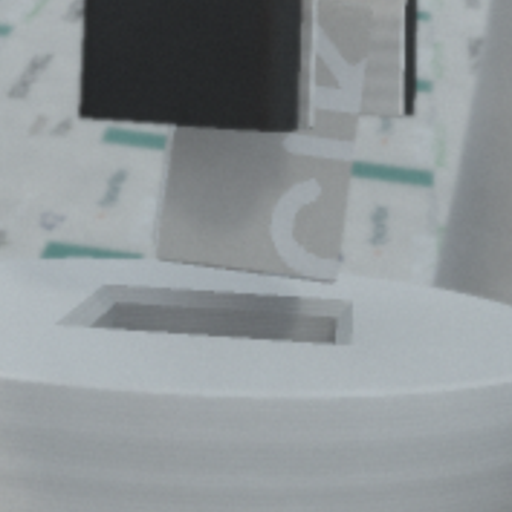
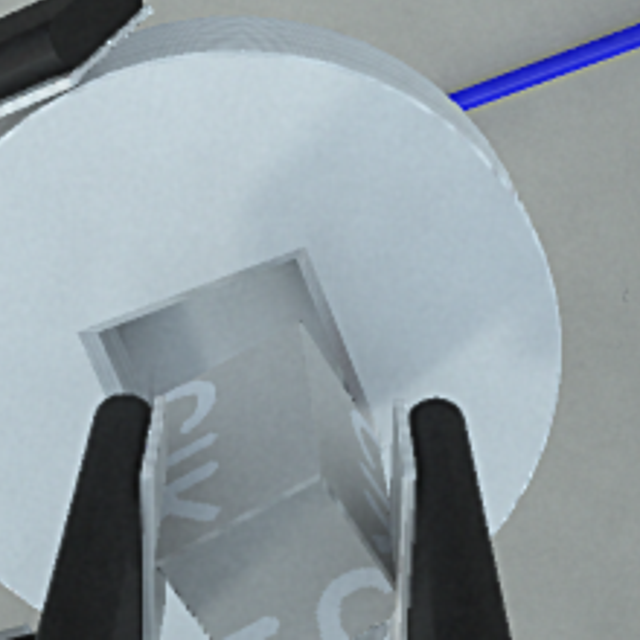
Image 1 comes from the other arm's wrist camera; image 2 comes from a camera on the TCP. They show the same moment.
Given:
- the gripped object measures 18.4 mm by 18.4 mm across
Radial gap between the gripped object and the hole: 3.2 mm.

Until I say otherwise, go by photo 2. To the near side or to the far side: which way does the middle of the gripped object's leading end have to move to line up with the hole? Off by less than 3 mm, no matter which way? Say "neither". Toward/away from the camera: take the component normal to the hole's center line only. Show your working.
Photo 2: leading end at [269, 416], hole at [234, 392]
Photo 1: leading end at [239, 259], hole at [216, 311]
Let g be the gap along the axis, d the offset away from photo 2's camera, and s the offset to the right in photo 2
s ≈ 3.9 mm
In photo 2 it looks 2.7 mm out along the axis: 0.48 g + 0.88 d - 0.02 s = 2.7
In photo 1 it looks 5.4 mm out along the axis: 0.99 g - 0.07 d + 0.14 s = 5.4
Solving: g = 4.9 mm, d = 0.5 mm
So: neither

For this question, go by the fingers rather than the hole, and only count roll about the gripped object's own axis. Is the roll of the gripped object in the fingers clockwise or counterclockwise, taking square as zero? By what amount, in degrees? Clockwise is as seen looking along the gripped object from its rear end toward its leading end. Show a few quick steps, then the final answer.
Across its leading end, its midline runs from [202, 452] to [335, 380]
Square in the fingers, that would run from [192, 418] to [345, 414]
So it's rolled about 31° counterclockwise
So: counterclockwise, 31°

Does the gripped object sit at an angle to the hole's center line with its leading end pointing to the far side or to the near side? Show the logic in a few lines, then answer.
If it were straight, the gripped object would be seen about 29° from end-on
It's seen about 34° from end-on
Its rear end leans 34 - 29 = 5° to the far side, so its leading end points to the near side
So: near side

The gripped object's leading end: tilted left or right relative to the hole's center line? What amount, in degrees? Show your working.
Leading end at [269, 416]
20 mm back along its center line: [279, 531]
If it were straight, that would be at [273, 517]
The difference has a component of 6.2 px right
At about 9.82 px/mm, that's 6.2 / 9.82 = 0.6 mm
Its rear end leans asin(0.6 / 20) = 2° that way, so its leading end points left
So: left, 2°

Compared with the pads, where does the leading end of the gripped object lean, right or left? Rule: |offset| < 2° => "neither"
left

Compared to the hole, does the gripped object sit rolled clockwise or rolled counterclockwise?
counterclockwise
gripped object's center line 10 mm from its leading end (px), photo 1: [252, 165]
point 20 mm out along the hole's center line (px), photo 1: [227, 117]
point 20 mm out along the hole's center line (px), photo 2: [234, 487]
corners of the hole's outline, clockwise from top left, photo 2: [96, 339], [296, 264], [369, 444], [175, 516]
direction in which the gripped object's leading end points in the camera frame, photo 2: [-0.10, -0.28, 0.95]
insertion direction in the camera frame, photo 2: [-0.07, -0.20, 0.98]
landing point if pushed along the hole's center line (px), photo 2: [268, 395]
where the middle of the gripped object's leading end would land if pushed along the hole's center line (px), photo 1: [236, 307]

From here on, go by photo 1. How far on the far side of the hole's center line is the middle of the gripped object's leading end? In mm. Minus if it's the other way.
3.4

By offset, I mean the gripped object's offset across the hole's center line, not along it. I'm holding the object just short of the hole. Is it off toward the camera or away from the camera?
It's off away from the camera.
